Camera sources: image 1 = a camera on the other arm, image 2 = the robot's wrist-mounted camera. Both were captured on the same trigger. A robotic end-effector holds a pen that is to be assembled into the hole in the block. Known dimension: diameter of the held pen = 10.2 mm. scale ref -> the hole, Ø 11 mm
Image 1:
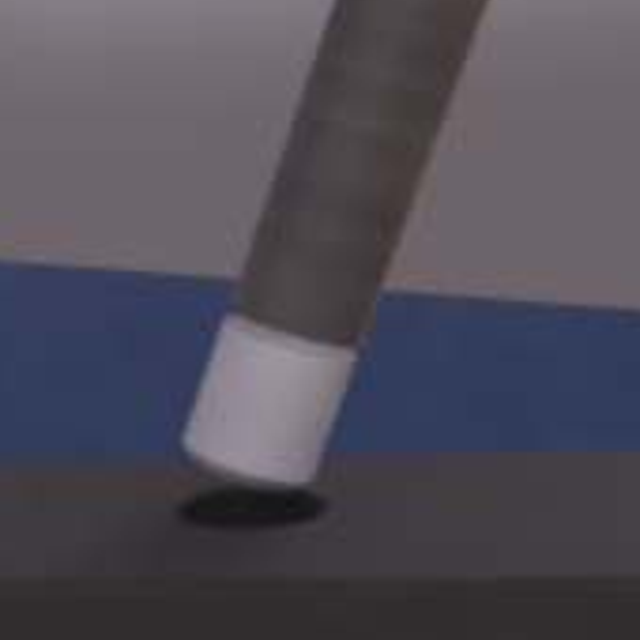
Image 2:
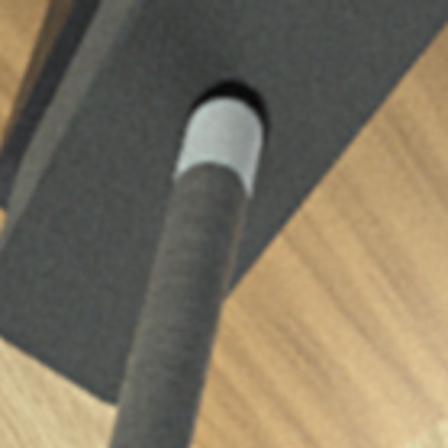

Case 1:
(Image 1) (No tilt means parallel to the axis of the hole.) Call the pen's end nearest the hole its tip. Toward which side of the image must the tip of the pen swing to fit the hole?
Right
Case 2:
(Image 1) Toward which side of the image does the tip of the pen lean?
Left
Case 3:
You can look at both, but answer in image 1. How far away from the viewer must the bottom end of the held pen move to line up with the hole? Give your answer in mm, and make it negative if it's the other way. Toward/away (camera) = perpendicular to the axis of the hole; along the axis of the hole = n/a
0.6
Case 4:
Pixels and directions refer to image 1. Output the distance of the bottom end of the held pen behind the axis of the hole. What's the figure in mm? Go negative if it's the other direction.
-0.6
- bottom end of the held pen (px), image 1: [242, 471]
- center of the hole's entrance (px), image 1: [249, 506]
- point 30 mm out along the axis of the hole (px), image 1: [257, 100]
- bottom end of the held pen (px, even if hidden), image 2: [225, 132]
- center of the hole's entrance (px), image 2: [227, 128]
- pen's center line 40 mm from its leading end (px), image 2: [167, 373]
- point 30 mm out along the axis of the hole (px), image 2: [221, 239]
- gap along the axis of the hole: 3.0 mm
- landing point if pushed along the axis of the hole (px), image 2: [225, 122]
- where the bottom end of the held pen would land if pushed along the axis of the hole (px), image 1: [242, 509]
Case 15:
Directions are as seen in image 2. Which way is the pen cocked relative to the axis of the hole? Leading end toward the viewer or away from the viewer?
toward
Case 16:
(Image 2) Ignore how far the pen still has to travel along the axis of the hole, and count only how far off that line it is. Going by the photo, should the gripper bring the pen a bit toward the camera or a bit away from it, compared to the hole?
A bit away from the camera, 0.8 mm.
